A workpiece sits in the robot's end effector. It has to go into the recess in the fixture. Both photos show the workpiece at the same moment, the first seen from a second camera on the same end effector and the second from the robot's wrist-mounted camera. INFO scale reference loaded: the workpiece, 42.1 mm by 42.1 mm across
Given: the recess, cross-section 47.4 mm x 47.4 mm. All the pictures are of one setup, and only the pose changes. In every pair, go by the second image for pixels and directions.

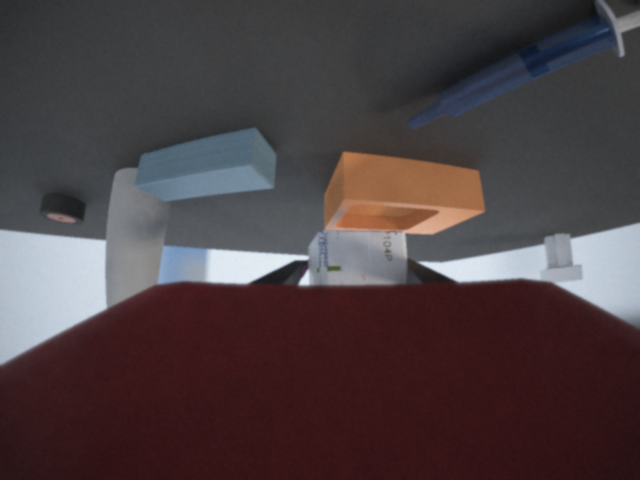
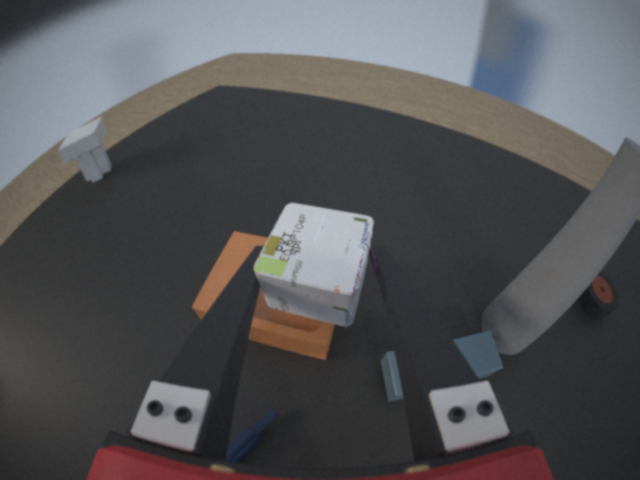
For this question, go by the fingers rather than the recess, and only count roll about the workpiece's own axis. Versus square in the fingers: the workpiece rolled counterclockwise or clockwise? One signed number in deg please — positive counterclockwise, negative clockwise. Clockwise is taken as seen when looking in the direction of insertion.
-16.2

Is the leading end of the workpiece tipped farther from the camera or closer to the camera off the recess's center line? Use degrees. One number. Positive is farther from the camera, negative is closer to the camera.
+0.4

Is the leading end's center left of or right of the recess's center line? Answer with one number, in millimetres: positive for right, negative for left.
+17

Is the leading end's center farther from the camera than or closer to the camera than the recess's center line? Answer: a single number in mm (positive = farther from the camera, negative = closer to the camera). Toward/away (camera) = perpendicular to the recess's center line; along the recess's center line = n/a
-7
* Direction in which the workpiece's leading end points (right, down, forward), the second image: [0.04, 0.65, 0.76]

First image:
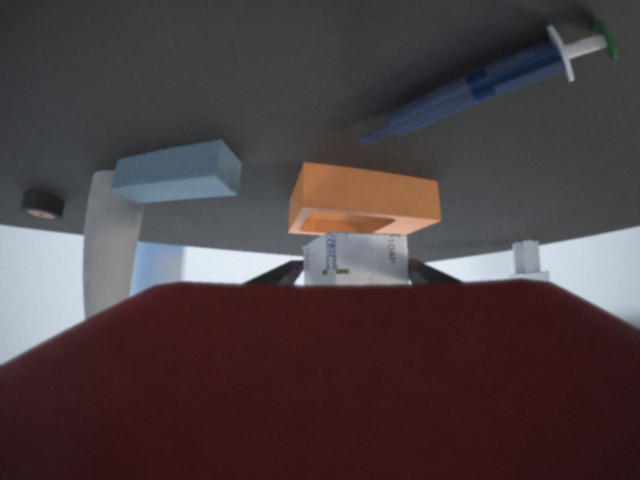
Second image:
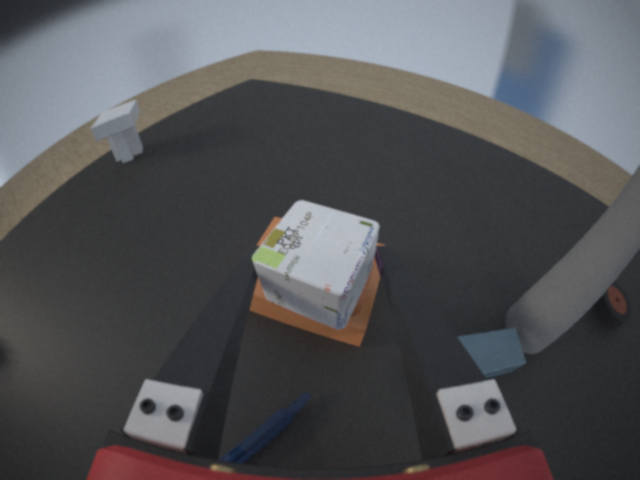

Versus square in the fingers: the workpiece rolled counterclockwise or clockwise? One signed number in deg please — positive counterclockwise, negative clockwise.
-25.6

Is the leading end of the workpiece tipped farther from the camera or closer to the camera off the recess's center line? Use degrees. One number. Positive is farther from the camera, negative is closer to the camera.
-1.1

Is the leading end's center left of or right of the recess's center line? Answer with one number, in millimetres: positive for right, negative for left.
-4

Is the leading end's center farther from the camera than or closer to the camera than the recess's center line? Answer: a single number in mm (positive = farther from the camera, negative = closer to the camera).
-15
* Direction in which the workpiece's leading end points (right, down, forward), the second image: [0.04, 0.68, 0.73]

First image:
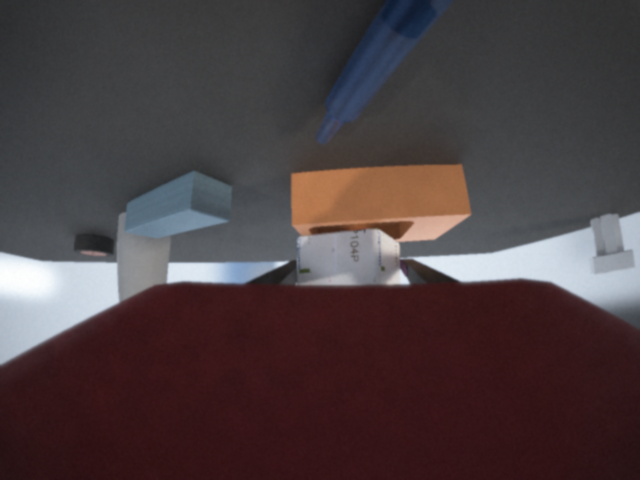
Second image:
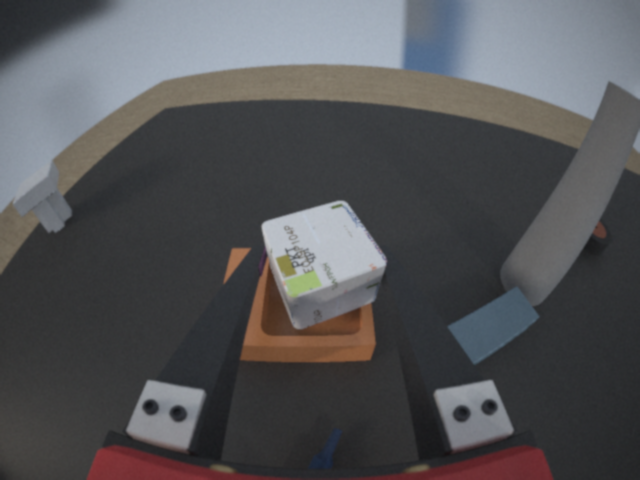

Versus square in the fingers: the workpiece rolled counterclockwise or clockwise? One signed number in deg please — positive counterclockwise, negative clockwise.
+22.5

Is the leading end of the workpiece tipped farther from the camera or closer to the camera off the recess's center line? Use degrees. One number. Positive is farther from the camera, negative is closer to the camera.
+0.9

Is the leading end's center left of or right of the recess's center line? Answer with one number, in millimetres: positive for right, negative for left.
+5

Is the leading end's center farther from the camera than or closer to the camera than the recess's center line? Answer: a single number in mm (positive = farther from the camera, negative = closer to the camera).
+5
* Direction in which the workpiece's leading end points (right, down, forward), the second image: [0.00, 0.66, 0.75]

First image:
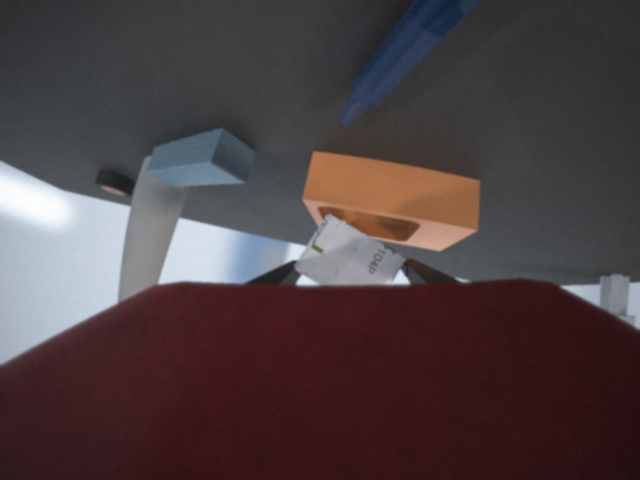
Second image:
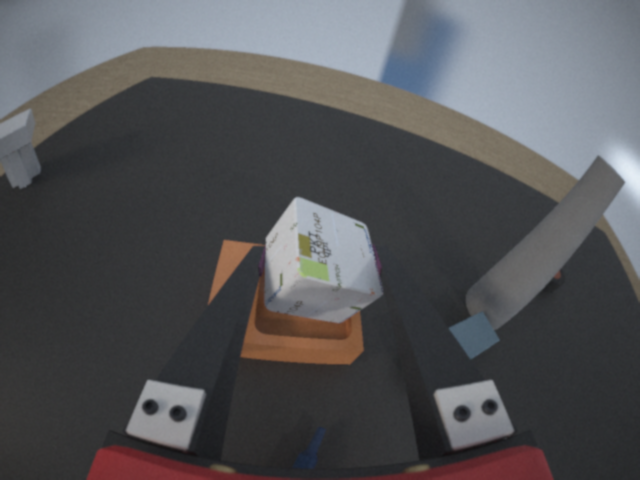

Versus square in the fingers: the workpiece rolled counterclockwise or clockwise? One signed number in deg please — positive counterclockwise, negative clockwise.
+6.4

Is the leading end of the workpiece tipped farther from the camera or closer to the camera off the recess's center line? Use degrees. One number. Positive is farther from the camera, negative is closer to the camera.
-5.4

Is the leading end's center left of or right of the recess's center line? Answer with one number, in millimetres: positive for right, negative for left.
-3

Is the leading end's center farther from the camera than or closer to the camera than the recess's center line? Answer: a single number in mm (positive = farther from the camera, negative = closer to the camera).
+4
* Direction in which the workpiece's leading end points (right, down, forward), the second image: [-0.54, 0.58, 0.62]
